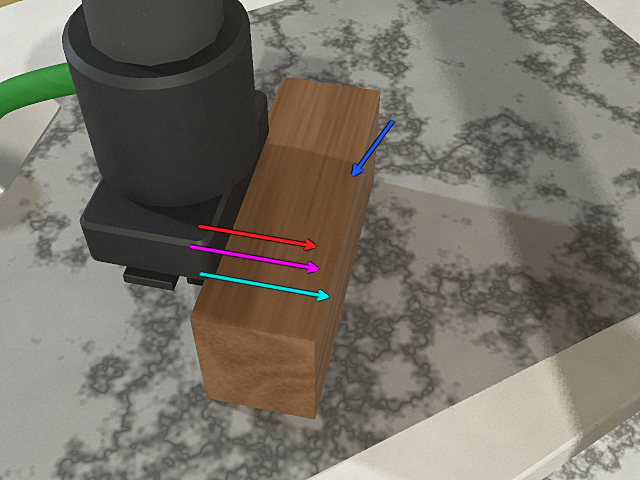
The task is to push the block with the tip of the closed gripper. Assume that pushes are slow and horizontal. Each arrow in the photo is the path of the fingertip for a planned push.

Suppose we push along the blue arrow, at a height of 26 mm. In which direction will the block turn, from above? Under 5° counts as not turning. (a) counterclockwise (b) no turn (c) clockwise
b

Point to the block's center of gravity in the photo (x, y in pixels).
[297, 237]
